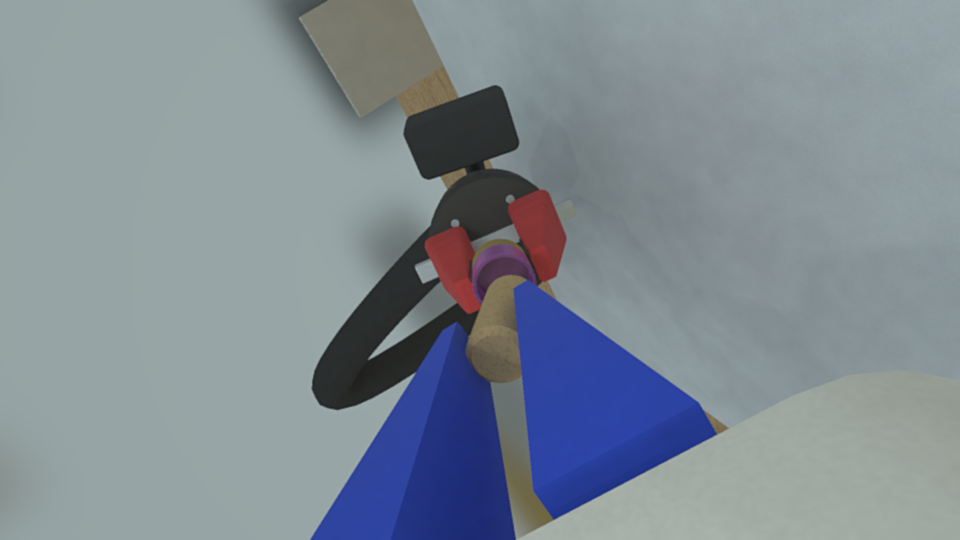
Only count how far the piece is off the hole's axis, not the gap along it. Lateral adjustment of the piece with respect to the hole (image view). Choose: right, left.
Left

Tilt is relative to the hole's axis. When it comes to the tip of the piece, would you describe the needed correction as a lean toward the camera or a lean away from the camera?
Away

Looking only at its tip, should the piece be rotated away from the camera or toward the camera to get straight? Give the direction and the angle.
Away from the camera, 4°

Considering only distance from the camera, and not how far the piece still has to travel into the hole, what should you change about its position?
Move it closer to the camera

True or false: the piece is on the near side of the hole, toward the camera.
False

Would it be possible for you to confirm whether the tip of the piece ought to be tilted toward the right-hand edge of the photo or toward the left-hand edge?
It ought to be tilted toward the left-hand edge.

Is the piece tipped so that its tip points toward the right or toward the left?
Its tip points toward the right.

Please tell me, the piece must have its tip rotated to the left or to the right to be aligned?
To the left.
